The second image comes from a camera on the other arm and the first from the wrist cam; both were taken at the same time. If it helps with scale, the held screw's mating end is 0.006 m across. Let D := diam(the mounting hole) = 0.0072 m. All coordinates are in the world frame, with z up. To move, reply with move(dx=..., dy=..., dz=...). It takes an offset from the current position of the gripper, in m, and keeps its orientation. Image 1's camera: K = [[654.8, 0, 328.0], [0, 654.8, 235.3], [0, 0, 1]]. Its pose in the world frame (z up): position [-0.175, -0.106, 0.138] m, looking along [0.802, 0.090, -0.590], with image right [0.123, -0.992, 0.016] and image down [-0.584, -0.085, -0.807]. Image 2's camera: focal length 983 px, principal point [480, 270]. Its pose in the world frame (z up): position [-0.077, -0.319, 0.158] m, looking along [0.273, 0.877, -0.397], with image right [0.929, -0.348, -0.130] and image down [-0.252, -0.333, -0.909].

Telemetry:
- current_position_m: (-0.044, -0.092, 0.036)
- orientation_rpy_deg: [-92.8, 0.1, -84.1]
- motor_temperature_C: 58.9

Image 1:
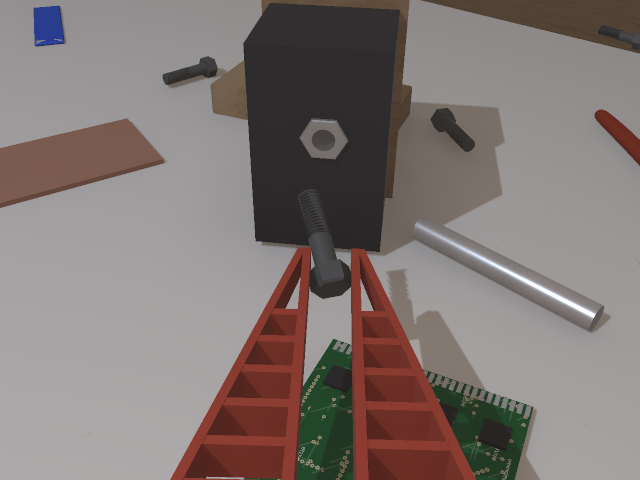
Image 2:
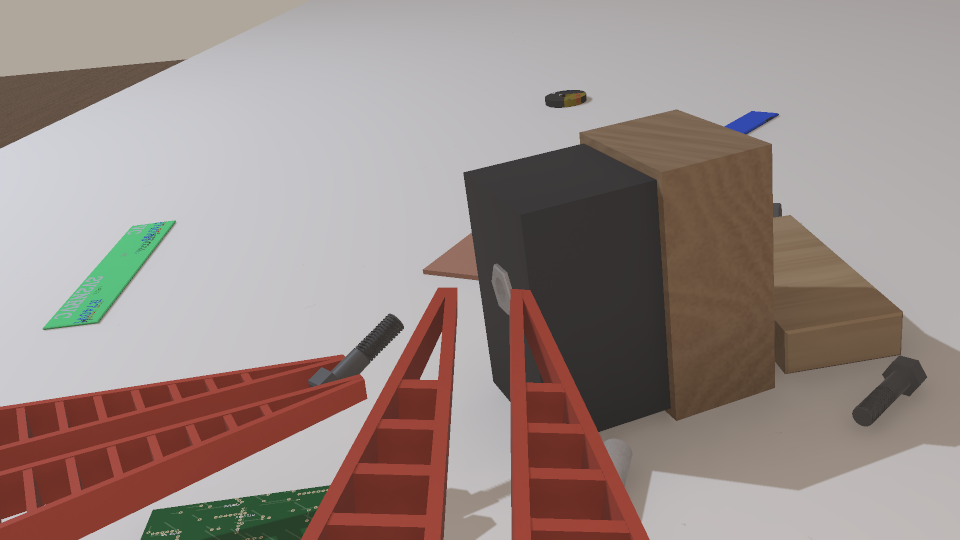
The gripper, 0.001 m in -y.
move(dx=0.000, dy=-0.001, dz=0.000)
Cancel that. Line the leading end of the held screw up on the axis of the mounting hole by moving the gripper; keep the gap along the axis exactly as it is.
move(dx=0.000, dy=0.000, dz=0.001)
